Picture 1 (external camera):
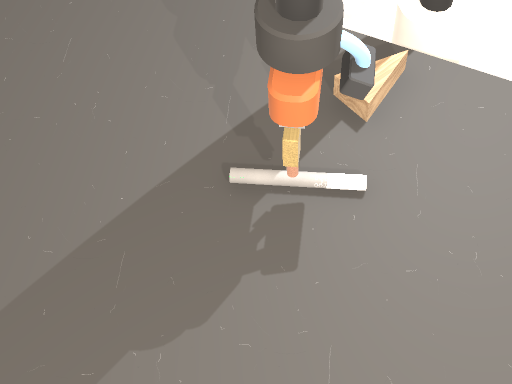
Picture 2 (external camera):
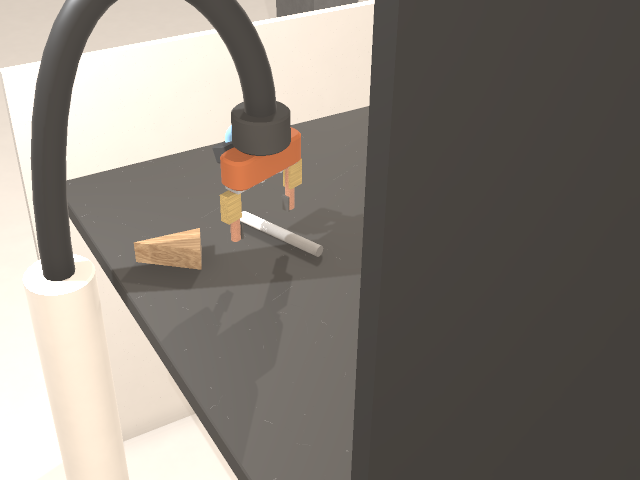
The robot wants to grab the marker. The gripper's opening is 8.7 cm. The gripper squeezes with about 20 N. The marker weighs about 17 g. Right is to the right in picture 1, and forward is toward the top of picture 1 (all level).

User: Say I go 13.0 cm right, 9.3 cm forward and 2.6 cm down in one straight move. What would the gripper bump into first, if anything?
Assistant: The triangular wooden block
